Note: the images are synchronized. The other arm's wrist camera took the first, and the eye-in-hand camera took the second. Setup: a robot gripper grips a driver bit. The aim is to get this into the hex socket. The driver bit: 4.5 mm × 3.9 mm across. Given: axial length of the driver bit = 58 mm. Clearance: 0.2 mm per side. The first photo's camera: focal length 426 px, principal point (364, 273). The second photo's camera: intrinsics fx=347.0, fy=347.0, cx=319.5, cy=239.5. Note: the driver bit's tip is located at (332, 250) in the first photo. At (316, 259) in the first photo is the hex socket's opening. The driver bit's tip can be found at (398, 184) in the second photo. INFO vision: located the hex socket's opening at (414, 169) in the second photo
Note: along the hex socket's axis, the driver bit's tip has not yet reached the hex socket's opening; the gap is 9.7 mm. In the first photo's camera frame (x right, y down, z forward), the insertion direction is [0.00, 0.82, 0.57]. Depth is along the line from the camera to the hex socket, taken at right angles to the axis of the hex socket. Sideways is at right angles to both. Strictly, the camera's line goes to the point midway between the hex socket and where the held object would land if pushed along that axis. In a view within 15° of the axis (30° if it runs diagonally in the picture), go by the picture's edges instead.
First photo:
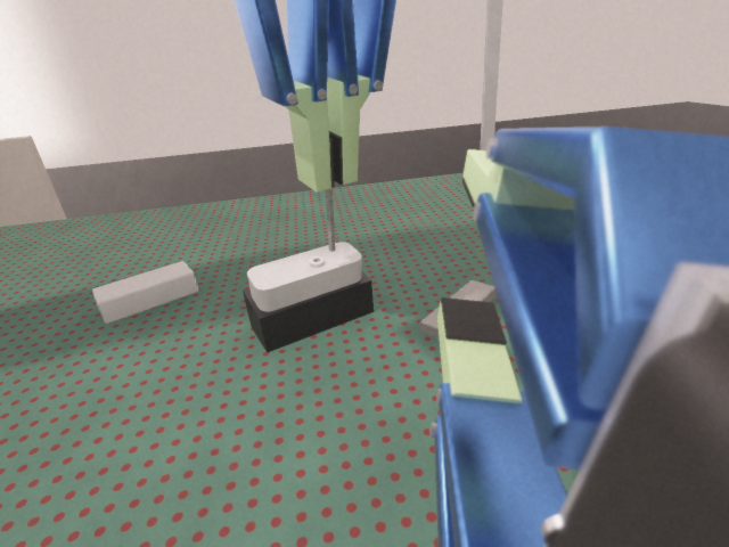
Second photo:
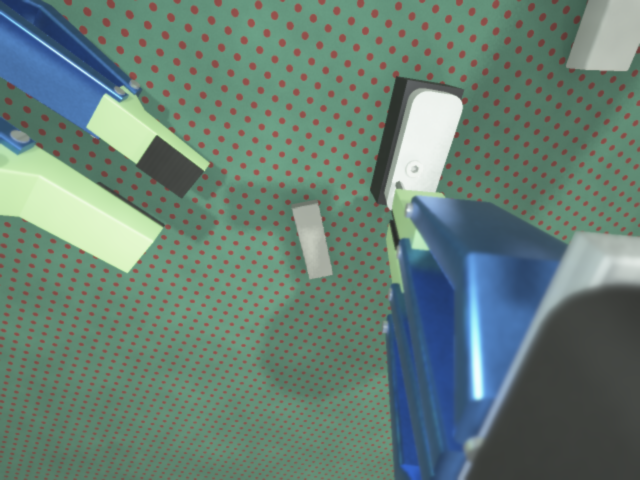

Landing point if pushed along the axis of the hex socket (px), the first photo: (332, 263)
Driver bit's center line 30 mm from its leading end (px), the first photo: (329, 205)
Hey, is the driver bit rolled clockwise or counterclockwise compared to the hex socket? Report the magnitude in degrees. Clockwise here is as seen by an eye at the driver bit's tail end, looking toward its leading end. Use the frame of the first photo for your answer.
Can't tell exactly from this view: probably between 8.0° clockwise and 25.0° counterclockwise. A closer look or another angle would help.
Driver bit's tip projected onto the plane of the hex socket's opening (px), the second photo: (396, 178)
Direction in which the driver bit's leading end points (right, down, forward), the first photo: [0.00, 0.82, 0.57]
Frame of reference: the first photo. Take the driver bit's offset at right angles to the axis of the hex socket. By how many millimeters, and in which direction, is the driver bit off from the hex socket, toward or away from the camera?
5 mm toward the camera
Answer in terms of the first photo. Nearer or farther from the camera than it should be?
nearer
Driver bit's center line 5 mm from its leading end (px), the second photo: (399, 187)
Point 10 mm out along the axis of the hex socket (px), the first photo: (315, 246)
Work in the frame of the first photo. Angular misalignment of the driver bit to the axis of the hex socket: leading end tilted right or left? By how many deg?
0.0°
